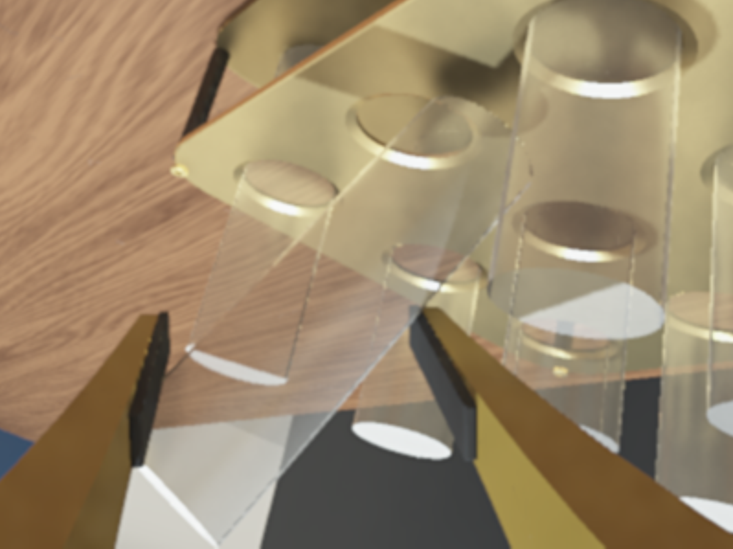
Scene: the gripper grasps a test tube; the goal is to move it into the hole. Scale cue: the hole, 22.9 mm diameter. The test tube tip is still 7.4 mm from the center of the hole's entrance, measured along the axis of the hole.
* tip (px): [479, 141]
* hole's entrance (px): [412, 132]
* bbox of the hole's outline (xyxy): [355, 99, 472, 163]
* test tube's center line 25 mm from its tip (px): [390, 239]
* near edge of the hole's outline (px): [417, 101]
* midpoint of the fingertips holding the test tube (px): [289, 328]
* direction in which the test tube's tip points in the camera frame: [0.68, -0.63, 0.36]
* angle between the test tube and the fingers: 64 degrees
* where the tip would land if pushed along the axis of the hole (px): [486, 106]
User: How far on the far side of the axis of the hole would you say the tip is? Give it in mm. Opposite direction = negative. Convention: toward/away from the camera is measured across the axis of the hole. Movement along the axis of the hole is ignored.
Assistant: -14
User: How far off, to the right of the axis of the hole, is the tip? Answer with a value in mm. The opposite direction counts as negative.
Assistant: 12
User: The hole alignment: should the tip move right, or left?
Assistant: left
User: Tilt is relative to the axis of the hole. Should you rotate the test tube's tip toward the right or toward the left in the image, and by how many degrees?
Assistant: Toward the left, 27°
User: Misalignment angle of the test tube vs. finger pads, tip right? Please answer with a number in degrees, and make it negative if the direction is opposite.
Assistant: 44
